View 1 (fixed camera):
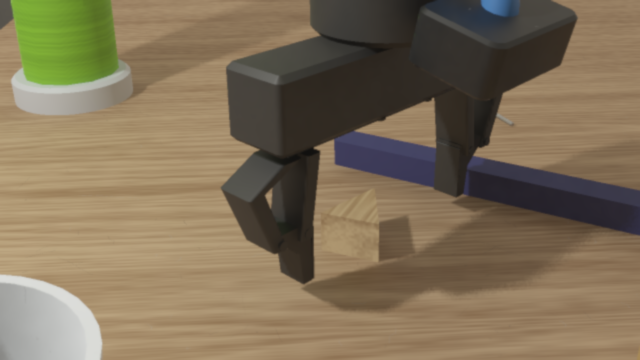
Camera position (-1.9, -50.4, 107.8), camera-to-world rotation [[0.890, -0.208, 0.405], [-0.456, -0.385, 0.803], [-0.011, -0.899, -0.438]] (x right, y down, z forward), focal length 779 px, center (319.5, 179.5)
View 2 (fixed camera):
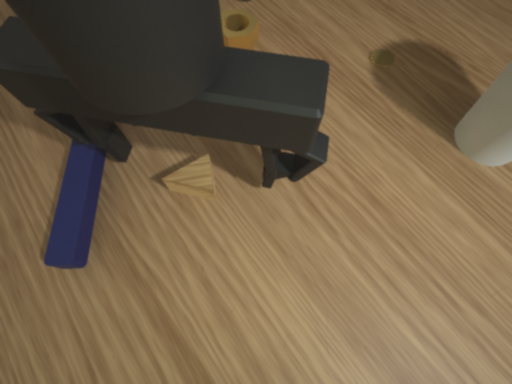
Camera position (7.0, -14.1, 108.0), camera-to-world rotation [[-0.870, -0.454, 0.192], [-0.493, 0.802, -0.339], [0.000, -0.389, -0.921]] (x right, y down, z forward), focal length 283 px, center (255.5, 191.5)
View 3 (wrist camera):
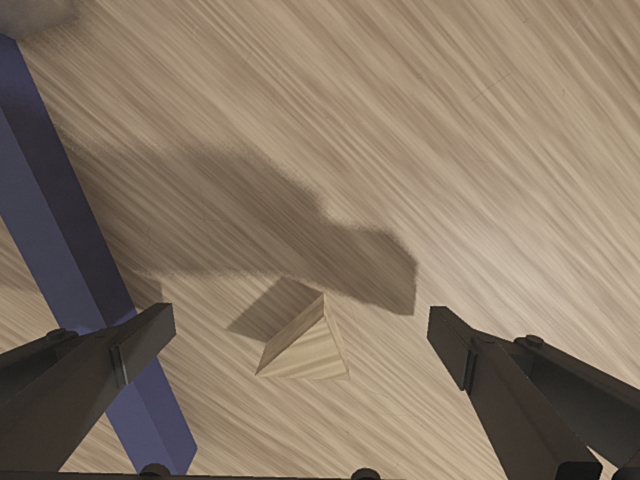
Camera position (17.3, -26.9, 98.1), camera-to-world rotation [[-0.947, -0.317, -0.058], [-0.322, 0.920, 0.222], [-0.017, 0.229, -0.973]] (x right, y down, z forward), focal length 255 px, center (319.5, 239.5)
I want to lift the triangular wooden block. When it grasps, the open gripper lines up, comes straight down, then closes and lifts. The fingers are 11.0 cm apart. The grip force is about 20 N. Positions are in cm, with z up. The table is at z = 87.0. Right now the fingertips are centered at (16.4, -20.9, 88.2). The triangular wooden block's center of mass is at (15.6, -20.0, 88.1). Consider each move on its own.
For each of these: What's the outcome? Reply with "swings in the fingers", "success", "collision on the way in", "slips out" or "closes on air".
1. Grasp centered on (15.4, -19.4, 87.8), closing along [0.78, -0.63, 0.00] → success
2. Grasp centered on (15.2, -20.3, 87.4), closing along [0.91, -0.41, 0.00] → success
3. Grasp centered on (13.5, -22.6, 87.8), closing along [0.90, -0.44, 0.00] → closes on air
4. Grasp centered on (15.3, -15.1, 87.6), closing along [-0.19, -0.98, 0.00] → collision on the way in
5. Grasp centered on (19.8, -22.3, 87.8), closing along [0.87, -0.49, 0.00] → collision on the way in
